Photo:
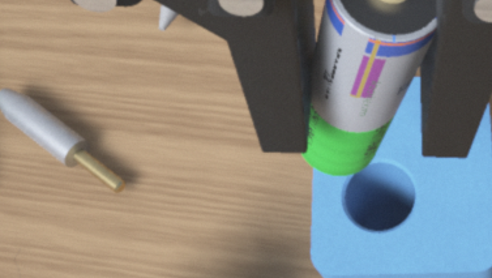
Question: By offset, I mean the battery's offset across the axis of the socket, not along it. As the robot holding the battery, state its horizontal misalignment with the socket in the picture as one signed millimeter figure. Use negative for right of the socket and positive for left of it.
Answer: +3.4 mm
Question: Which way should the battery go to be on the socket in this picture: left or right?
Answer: right
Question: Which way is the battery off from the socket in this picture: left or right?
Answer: left
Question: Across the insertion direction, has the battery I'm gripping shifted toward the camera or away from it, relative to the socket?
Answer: It has shifted toward the camera.
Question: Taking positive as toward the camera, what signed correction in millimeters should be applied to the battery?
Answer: -1.6 mm
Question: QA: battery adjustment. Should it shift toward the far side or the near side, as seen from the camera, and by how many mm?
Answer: Far side, 1.6 mm
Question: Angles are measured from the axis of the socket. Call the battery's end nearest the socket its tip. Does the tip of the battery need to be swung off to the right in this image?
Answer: Yes.
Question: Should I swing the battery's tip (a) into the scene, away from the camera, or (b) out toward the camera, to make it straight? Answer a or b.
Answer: b
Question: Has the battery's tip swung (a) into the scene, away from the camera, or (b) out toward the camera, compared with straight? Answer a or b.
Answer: a
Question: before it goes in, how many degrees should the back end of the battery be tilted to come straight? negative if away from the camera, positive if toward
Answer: -7°
